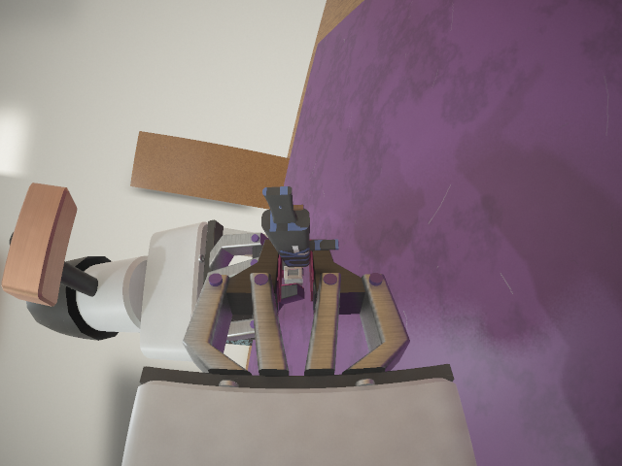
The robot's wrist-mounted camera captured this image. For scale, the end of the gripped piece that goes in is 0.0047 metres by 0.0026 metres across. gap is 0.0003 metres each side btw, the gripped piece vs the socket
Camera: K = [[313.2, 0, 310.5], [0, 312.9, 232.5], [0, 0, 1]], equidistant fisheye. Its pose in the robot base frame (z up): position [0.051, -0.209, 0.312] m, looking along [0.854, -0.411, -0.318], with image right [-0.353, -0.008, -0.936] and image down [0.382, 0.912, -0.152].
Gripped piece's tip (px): (298, 264)
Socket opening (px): (293, 272)
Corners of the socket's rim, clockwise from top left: (287, 269), (298, 269), (298, 275), (288, 275)
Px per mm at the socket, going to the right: 2.0
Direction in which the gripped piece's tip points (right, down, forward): [0.04, 0.37, 0.93]
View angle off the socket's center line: 17°
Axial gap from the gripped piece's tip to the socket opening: 27.7 mm
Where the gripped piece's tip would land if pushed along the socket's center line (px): (298, 282)
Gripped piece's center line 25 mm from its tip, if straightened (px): (299, 241)
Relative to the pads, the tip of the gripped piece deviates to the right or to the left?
Right
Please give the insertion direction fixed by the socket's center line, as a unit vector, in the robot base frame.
[0.95, 0.00, -0.31]
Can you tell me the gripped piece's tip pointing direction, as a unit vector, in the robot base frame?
[0.92, -0.05, -0.39]
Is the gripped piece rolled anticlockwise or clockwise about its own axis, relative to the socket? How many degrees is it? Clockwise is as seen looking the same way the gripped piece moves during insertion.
2° clockwise
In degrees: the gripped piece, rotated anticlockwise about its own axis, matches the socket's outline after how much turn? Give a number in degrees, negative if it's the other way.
2
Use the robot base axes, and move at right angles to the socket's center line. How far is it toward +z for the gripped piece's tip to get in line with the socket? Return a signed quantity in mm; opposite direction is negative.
2.4
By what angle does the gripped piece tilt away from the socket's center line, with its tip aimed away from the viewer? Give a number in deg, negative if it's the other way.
3
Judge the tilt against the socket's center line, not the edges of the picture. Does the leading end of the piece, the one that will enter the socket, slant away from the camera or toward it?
away
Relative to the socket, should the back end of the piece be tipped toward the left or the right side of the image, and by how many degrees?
Toward the right side, 5 degrees
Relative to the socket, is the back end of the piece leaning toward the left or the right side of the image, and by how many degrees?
Toward the left side, 5 degrees
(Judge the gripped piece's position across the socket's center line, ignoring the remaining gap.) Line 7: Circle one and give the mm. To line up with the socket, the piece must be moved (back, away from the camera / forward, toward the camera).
Back, away from the camera, 5.3 mm
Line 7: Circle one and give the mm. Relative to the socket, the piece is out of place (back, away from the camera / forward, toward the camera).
Forward, toward the camera, 5.3 mm
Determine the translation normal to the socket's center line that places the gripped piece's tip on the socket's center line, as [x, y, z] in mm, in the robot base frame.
[0.8, -5.2, 2.4]
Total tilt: 6°
